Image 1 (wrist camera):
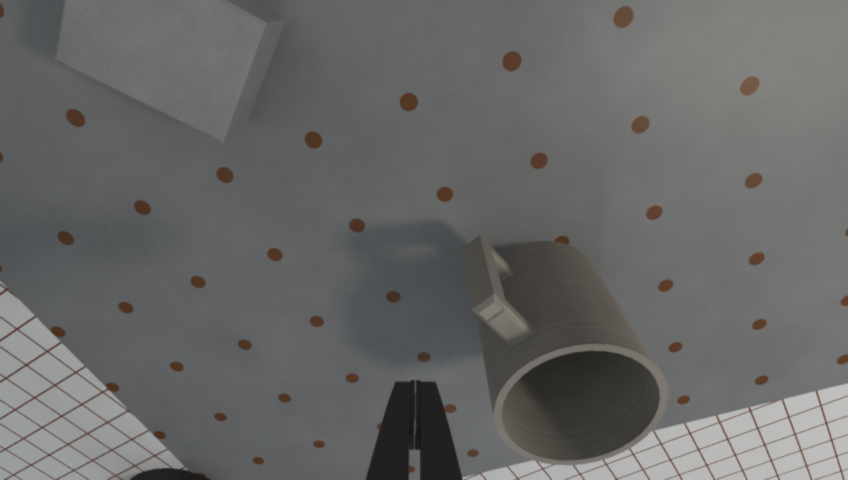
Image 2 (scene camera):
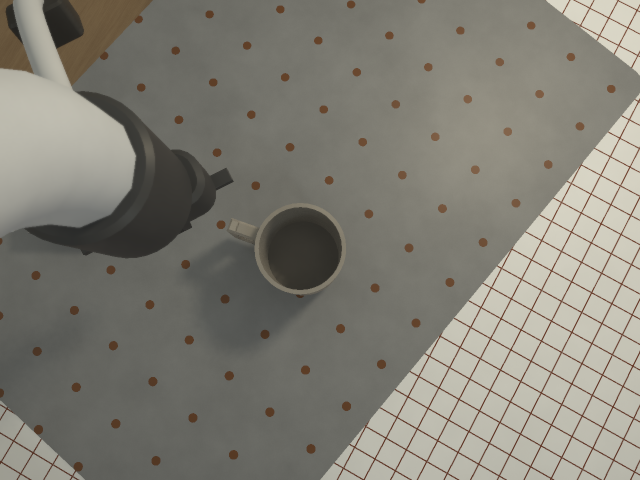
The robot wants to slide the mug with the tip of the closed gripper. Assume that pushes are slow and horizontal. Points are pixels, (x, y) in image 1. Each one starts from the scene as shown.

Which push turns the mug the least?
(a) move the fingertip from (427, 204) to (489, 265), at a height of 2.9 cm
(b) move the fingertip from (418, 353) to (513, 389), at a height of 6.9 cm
(a)

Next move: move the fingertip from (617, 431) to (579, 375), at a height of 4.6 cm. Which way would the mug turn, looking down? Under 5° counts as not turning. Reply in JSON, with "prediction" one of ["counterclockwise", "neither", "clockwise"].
{"prediction": "neither"}
